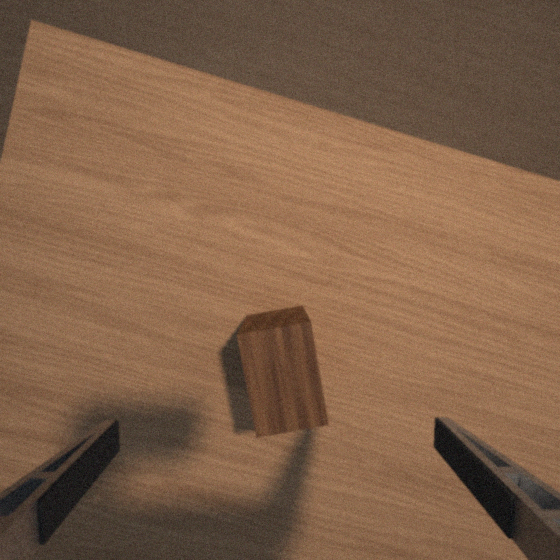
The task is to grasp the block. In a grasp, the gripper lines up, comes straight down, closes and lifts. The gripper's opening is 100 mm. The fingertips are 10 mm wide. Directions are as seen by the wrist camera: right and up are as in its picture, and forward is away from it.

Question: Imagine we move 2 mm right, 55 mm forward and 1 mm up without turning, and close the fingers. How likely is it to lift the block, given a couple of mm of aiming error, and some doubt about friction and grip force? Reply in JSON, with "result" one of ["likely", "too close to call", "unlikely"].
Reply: {"result": "too close to call"}

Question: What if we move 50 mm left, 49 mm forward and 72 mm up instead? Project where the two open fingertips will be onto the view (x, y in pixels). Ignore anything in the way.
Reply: [67, 232] and [279, 231]

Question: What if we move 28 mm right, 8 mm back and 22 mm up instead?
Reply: [201, 373] and [542, 371]

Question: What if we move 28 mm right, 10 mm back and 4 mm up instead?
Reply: [199, 436] and [545, 433]

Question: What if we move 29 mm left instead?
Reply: [28, 435] and [343, 432]
